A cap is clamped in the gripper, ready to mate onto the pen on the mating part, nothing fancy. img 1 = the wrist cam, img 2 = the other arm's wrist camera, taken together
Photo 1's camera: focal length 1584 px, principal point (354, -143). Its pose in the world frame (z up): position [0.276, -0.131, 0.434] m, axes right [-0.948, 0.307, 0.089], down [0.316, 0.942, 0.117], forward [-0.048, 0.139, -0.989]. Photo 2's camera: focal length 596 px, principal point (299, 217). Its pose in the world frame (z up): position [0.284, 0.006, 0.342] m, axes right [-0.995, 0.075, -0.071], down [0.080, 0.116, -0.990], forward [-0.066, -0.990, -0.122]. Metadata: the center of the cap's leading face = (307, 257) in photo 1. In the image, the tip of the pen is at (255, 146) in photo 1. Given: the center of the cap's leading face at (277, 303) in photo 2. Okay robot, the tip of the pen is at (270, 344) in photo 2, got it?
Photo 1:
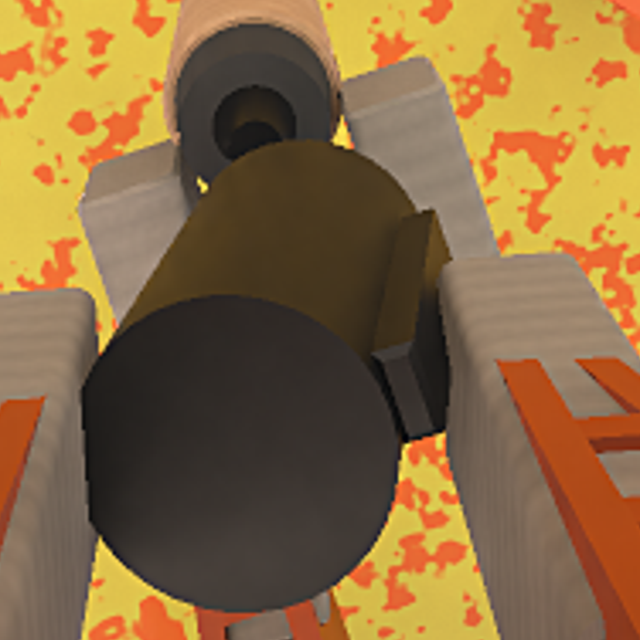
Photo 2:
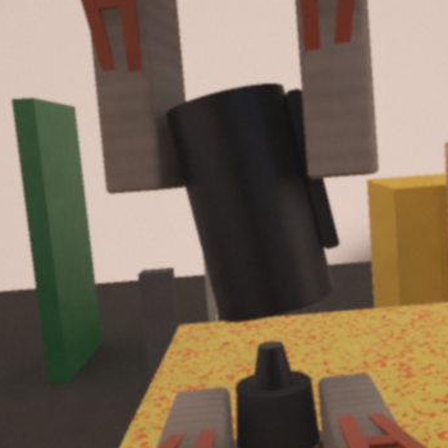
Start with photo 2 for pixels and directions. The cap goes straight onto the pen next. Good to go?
No. Swing the cap's tail end 10 degrees right and 2 degrees to the near side, pivoting on its leading end. Shift the cap 1.7 mm left and 7.3 mm to the far side. Then slide it straight on.
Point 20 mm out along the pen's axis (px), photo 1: (258, 220)
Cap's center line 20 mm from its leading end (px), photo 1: (267, 363)
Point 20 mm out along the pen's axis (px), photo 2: (261, 228)
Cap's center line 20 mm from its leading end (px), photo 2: (245, 180)
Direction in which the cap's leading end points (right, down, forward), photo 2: [0.24, 0.97, 0.05]
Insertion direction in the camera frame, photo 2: [0.08, 0.99, 0.08]
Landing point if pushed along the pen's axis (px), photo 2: (281, 356)
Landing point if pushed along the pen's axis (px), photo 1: (302, 223)
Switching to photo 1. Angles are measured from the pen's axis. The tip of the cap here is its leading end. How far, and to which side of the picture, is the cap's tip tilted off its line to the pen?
10° to the right
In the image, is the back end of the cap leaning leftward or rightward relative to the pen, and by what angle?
Leftward, 10°
